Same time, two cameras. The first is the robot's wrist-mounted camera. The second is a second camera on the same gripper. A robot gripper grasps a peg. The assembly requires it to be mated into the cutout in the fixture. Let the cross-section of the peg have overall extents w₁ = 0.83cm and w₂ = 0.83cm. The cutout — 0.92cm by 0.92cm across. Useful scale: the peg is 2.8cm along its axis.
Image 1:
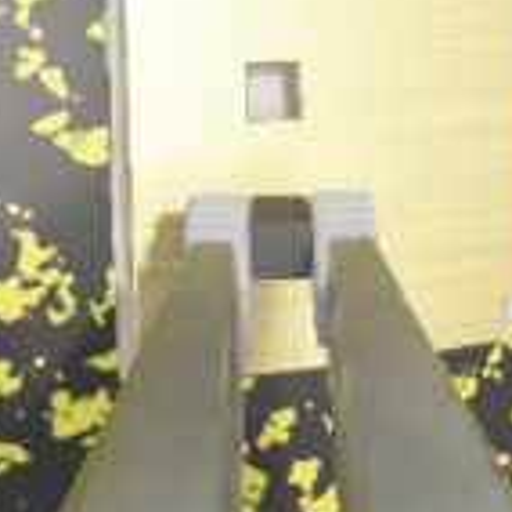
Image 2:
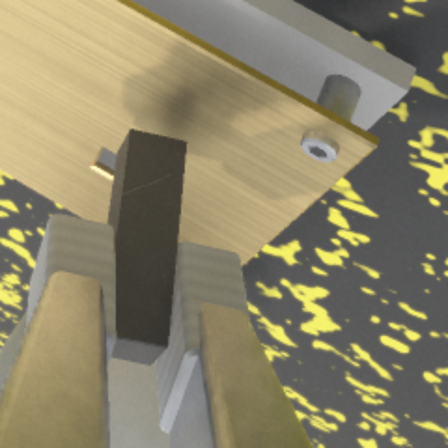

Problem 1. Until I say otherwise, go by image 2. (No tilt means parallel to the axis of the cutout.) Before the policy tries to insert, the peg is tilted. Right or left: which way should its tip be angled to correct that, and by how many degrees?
Right, 18 degrees
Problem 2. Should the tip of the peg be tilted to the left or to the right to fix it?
The tip should be tilted to the right.
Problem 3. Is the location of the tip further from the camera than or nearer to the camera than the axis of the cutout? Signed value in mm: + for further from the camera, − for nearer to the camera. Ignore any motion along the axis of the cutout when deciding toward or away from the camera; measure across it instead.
-20.8
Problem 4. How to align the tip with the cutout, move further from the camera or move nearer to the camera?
Further
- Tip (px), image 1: x=280, y=219
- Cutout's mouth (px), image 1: x=274, y=91
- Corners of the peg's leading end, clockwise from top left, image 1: x=253, y=195, x=305, y=193, x=307, y=243, x=255, y=245
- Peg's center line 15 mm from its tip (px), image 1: x=280, y=234
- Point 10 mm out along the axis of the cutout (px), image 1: x=294, y=88
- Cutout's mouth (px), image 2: x=123, y=173
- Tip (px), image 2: x=151, y=146
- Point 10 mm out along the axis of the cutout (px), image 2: x=95, y=228
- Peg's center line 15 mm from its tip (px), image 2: x=139, y=250
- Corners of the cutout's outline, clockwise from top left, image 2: x=104, y=148, x=155, y=178, x=142, y=196, x=92, y=167
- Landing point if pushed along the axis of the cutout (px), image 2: x=160, y=129
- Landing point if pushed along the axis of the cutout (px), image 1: x=274, y=218
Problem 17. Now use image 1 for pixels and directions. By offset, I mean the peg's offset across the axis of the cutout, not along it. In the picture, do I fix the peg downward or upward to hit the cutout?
Fix it upward in the picture.
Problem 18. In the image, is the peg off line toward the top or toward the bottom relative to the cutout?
Toward the bottom
